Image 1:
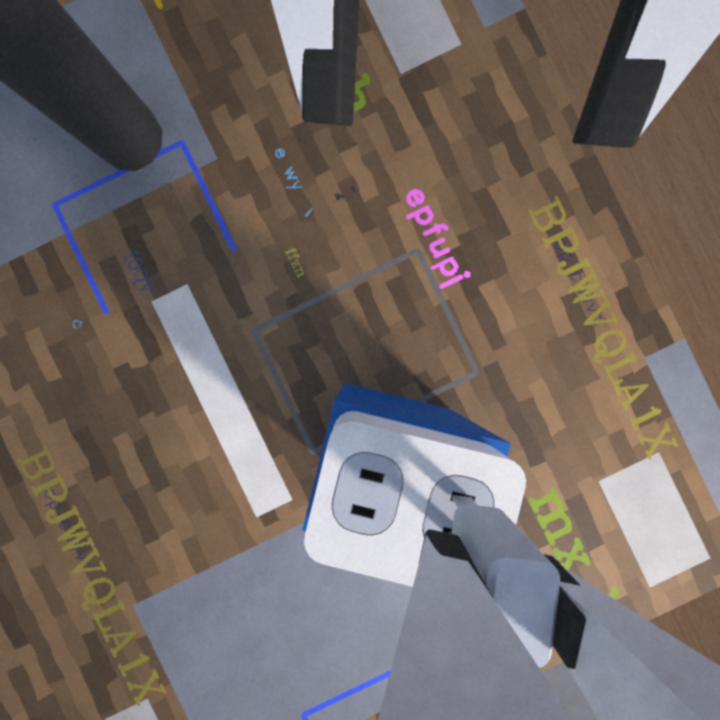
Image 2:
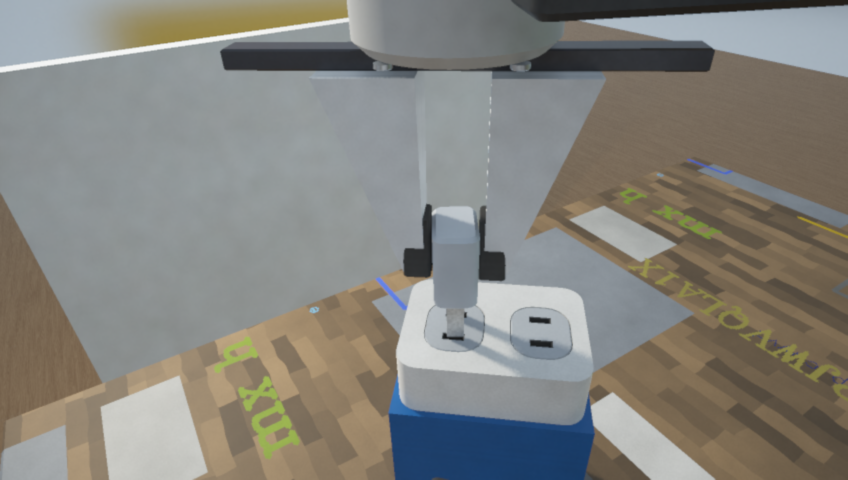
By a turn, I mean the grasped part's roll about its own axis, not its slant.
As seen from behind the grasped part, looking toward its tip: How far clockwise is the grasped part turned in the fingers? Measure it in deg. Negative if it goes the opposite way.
-6

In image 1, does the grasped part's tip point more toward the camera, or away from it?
away

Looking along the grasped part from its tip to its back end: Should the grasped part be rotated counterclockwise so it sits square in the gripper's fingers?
yes
